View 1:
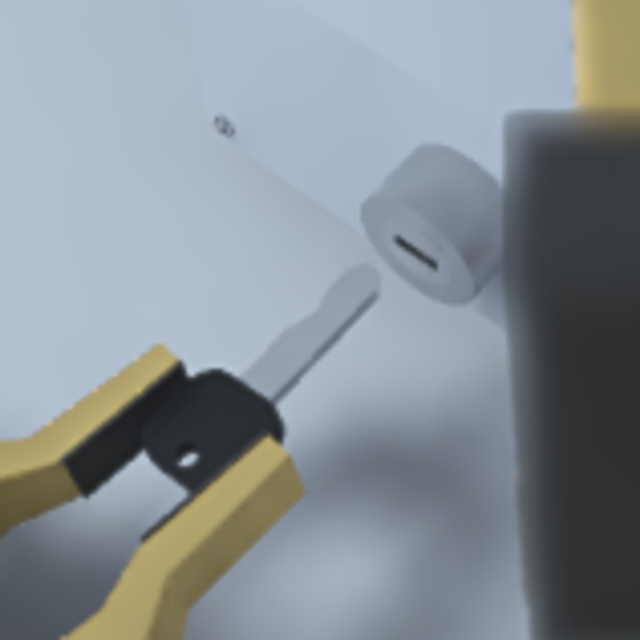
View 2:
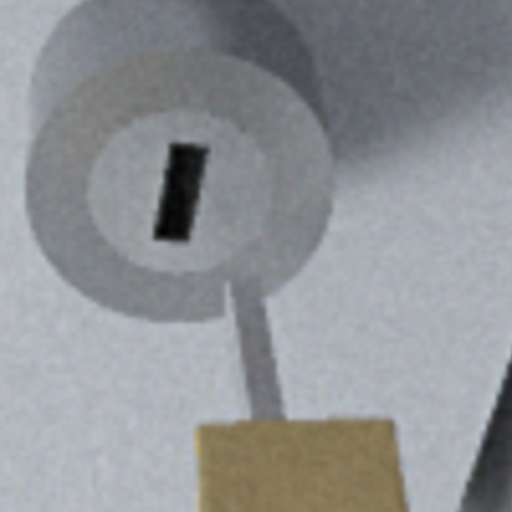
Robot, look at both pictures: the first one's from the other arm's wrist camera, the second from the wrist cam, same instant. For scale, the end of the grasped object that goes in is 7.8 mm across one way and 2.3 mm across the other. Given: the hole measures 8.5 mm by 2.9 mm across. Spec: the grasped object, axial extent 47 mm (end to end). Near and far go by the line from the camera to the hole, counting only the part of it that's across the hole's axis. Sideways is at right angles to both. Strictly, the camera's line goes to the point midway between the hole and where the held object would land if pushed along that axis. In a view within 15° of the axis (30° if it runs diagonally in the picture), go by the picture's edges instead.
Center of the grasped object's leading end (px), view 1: (372, 269)
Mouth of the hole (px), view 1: (416, 252)
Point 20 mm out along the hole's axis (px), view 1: (334, 338)
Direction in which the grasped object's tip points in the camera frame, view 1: [0.61, -0.63, 0.48]
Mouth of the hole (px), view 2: (180, 193)
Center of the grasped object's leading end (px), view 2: (239, 298)
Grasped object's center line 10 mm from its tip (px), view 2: (253, 379)
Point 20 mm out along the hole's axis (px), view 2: (191, 347)
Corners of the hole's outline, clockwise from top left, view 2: (170, 140), (209, 146), (189, 244), (151, 239)
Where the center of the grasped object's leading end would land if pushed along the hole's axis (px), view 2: (236, 267)
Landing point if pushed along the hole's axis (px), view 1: (389, 251)

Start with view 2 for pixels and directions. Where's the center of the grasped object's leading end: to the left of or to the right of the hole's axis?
Right

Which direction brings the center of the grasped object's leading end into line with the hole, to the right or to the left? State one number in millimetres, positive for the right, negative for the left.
-4

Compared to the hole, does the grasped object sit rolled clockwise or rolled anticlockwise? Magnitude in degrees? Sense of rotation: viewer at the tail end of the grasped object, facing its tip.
Anticlockwise, 11.0°

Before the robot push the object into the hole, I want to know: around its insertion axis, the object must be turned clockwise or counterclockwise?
Clockwise

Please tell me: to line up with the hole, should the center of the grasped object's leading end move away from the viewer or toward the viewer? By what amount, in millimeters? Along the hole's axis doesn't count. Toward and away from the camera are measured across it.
Toward, 7 mm

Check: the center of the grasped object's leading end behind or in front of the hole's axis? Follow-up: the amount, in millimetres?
Behind, 7 mm
